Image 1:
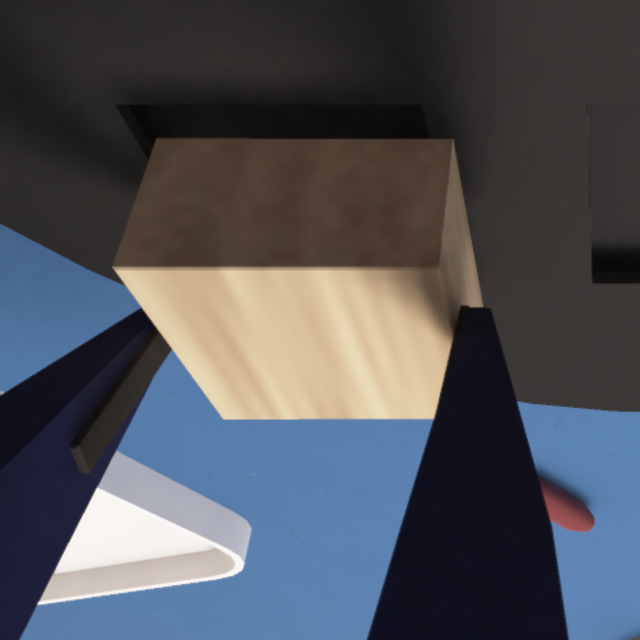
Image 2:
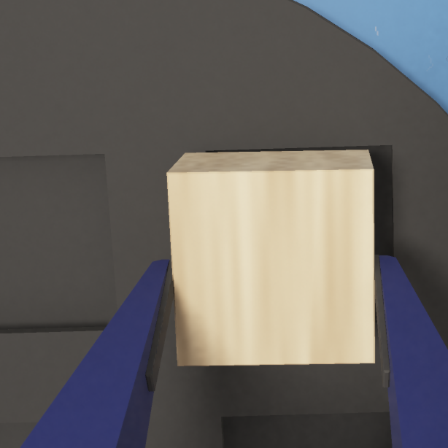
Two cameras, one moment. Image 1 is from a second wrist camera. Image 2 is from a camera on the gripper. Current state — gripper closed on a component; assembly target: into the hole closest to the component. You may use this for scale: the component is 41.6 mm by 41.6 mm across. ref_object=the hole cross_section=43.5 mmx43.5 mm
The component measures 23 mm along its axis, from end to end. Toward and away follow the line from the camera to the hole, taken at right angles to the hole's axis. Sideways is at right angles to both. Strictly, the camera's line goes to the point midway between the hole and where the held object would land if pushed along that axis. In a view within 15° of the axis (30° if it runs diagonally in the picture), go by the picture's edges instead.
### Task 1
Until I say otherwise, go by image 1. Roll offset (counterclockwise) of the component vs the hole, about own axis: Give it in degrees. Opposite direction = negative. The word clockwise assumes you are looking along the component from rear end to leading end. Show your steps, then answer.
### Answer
Across its leading end, its midline runs from [208, 230] to [469, 231]
Matched to the hole, that would run from [209, 231] to [469, 230]
So it's rolled about 1° clockwise
So: -1
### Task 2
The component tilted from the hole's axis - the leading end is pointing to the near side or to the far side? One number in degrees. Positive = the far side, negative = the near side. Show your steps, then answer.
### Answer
If it were straight, the component would be seen about 53° from end-on
It's seen about 52° from end-on
Its rear end leans 53 - 52 = 1° to the near side, so its leading end points to the far side
So: 1
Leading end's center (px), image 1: [339, 230]
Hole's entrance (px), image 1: [310, 205]
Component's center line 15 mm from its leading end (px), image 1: [325, 308]
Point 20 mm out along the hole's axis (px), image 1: [287, 307]
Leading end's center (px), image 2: [279, 239]
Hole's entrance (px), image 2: [302, 238]
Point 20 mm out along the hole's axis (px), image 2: [300, 263]
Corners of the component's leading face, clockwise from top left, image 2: [185, 152], [368, 149], [369, 322], [194, 325]
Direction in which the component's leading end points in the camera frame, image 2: [0.01, -0.20, 0.98]
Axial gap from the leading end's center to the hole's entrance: 4.4 mm
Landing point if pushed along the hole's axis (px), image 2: [280, 234]
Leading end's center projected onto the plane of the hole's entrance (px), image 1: [343, 209]
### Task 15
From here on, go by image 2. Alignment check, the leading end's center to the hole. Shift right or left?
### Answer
Right
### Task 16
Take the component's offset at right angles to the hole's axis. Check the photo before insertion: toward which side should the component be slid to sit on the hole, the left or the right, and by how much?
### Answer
The right, 5.3 mm
